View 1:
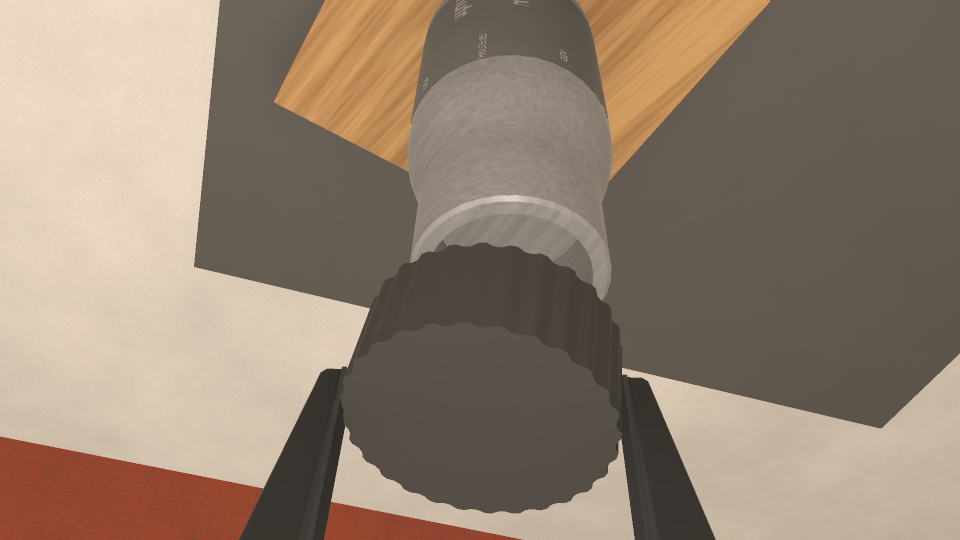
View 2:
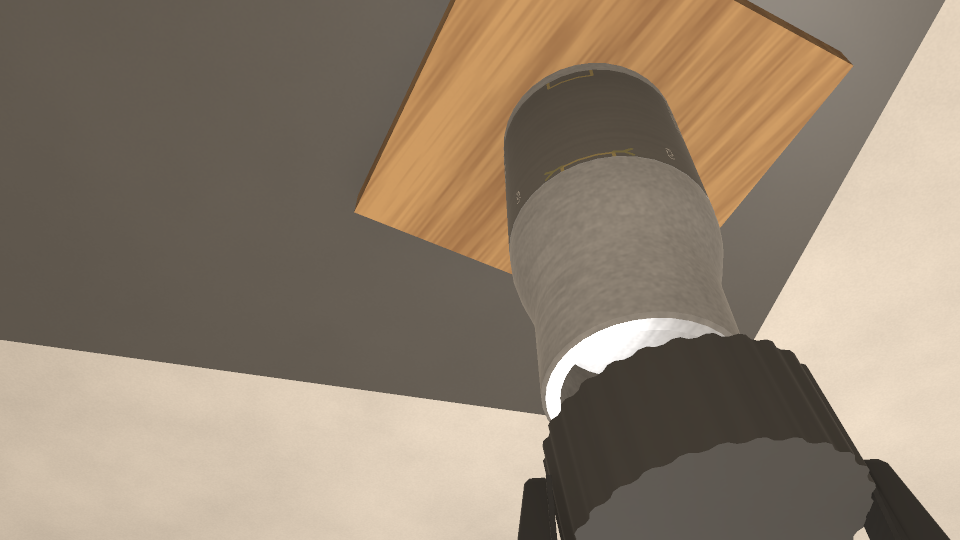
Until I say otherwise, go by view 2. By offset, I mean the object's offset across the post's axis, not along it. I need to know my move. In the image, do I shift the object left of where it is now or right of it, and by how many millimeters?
Left of it, 3.4 mm
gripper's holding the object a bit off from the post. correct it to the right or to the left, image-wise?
to the left
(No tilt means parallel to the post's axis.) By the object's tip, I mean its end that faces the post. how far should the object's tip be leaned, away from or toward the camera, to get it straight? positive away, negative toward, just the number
+4°
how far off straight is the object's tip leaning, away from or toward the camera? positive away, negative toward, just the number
-4°
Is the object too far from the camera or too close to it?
Too close to the camera, by 3.2 mm.
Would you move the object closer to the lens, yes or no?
No
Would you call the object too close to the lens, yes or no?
Yes
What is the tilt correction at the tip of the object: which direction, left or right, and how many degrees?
Right, 6°
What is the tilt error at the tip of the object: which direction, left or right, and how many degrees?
Left, 6°
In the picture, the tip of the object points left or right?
left
